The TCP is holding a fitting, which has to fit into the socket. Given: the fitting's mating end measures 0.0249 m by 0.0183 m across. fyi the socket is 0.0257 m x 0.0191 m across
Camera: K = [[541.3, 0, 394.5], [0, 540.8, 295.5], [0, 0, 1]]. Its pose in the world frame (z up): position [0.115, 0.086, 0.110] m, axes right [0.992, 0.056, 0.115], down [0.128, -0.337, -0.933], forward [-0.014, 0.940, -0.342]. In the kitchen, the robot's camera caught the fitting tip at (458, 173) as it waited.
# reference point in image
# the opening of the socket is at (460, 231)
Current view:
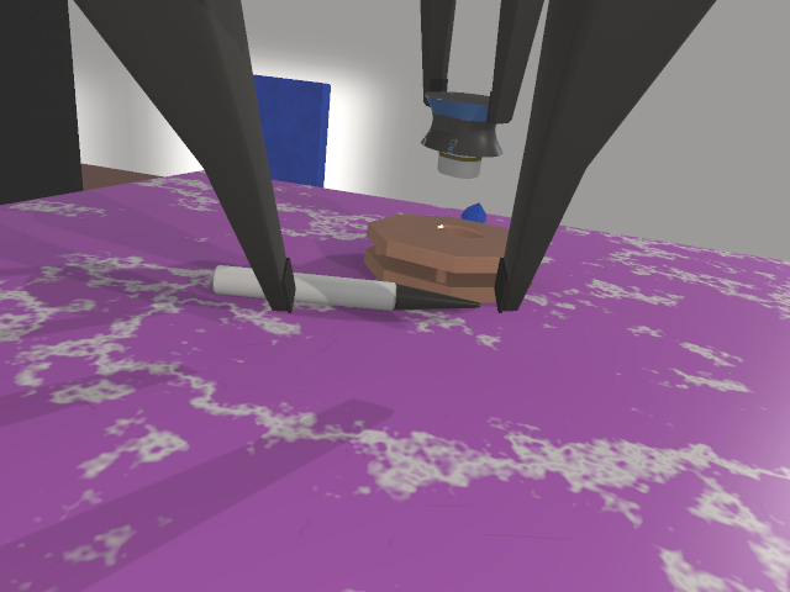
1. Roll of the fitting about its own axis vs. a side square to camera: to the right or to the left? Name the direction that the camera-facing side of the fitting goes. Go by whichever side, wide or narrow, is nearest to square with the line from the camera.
left
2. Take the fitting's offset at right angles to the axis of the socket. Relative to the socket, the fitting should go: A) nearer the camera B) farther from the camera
A
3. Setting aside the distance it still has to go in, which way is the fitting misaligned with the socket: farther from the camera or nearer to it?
Farther
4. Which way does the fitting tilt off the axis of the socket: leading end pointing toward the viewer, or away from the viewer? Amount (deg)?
away, 8°
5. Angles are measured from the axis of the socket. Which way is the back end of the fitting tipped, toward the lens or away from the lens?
Toward the lens
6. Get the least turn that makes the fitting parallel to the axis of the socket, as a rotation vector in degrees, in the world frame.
[-8, 3, 0]
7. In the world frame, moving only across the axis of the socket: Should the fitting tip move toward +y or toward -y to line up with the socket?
-y
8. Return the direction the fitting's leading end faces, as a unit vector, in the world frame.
[0.06, 0.14, -0.99]
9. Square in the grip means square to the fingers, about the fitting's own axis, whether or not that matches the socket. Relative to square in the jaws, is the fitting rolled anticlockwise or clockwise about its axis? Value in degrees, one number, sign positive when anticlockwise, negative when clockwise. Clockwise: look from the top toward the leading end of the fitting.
+14
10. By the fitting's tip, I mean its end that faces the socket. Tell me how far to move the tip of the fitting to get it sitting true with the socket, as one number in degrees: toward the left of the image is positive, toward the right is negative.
3°
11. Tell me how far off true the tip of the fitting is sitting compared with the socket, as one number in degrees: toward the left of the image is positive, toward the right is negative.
-3°
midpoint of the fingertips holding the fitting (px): (464, 113)
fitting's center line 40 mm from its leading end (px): (466, 98)
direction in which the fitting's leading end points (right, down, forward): [-0.05, 0.88, 0.47]
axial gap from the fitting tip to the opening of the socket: 27 mm
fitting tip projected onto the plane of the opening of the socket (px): (451, 220)
